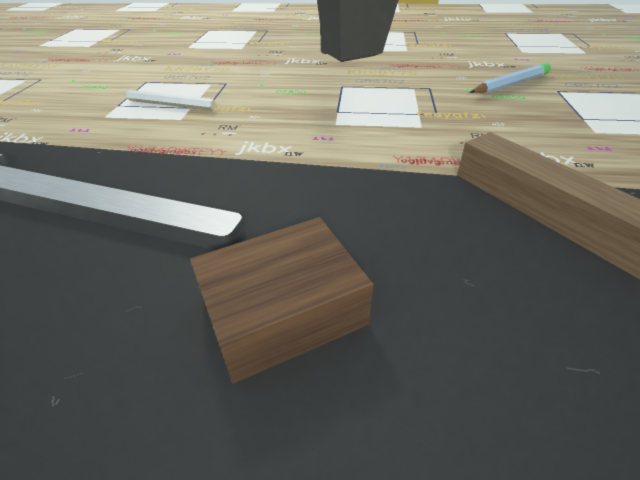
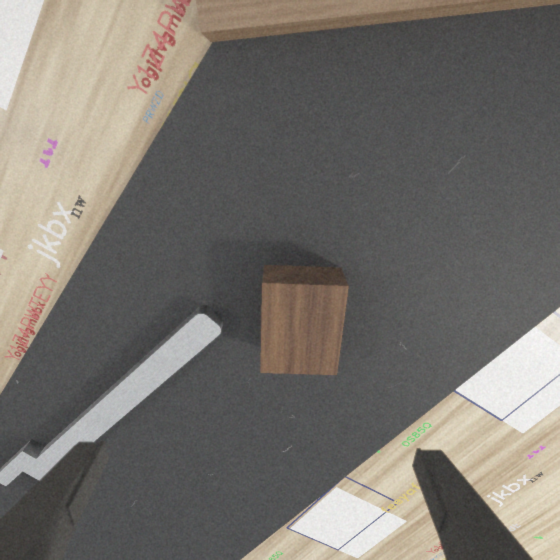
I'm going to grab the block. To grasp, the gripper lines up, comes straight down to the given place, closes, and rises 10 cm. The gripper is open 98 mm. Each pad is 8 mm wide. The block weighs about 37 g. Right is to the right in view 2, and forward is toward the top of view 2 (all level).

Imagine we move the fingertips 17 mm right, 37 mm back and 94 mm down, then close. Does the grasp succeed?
Yes.
